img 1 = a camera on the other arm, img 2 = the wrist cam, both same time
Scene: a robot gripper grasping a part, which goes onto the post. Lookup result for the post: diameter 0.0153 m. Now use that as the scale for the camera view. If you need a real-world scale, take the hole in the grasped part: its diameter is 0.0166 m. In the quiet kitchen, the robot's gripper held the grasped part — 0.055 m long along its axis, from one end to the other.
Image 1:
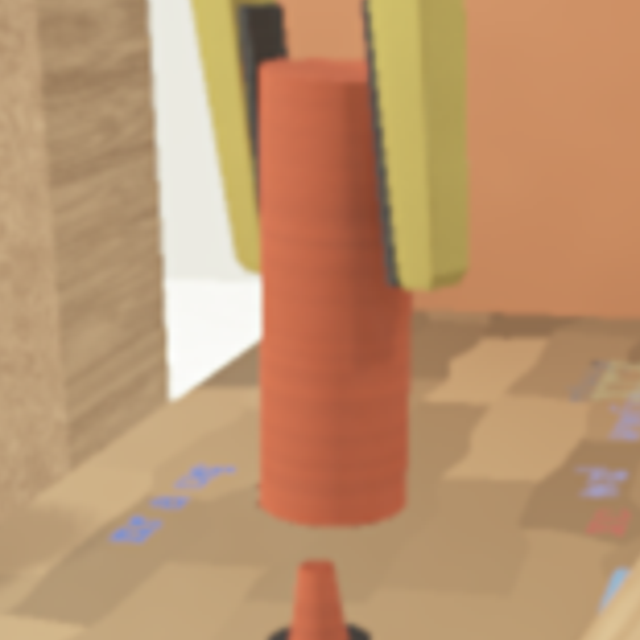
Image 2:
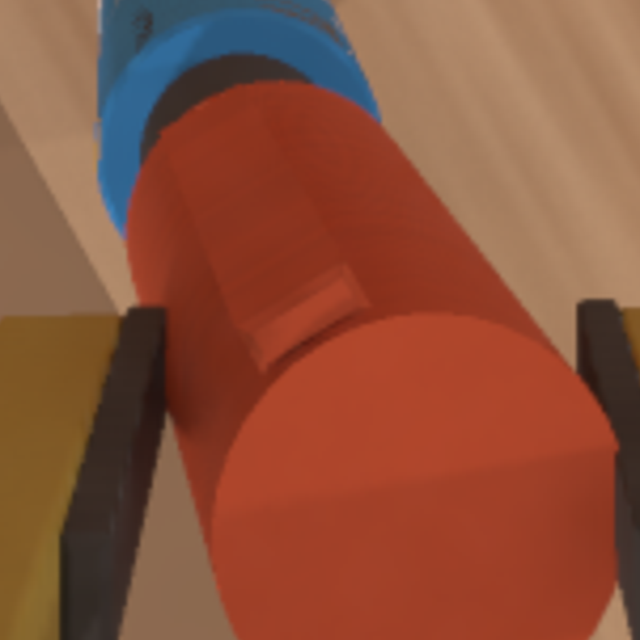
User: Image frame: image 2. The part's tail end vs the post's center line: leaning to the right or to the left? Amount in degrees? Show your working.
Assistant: Leading end at (273, 227)
50 mm back along its center line: (403, 485)
If it were straight, that would be at (333, 490)
The difference has a component of 69.8 px to the right
At about 21.68 px/mm, that's 69.8 / 21.68 = 3.2 mm
Its tail end leans asin(3.2 / 50) = 4° that way, so its leading end points to the left
So: right, 4°
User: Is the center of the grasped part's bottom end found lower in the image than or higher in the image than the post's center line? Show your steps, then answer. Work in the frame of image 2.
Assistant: Leading end at (273, 227), post at (258, 238)
Gap along the axis ≈ 8.2 mm
Pushed straight on, it lands at (266, 197)
Its miss has a component of 40.7 px toward the top of the picture
Scale that way ≈ 15.07 px/mm
Offset = 40.7 / 15.07 = 2.7 mm
So: higher
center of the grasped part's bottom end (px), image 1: (333, 502)
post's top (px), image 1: (316, 565)
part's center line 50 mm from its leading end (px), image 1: (338, 114)
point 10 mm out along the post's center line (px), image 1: (313, 492)
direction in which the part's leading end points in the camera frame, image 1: [-0.06, 0.94, 0.33]
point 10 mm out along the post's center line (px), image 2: (266, 277)
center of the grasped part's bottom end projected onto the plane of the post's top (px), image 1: (335, 561)
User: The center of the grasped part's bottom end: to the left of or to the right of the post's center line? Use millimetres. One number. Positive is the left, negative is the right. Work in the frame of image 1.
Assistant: -2.5
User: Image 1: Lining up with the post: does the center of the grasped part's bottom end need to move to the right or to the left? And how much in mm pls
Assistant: left, 2.5 mm
